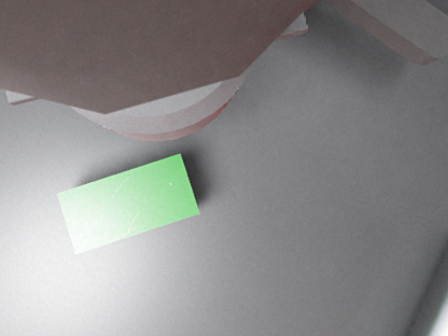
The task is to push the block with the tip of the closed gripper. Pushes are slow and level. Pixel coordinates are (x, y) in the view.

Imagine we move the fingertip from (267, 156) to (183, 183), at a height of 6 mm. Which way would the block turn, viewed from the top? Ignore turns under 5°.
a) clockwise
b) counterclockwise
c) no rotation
c

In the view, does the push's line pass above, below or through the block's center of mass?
Through it

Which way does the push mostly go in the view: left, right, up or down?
left
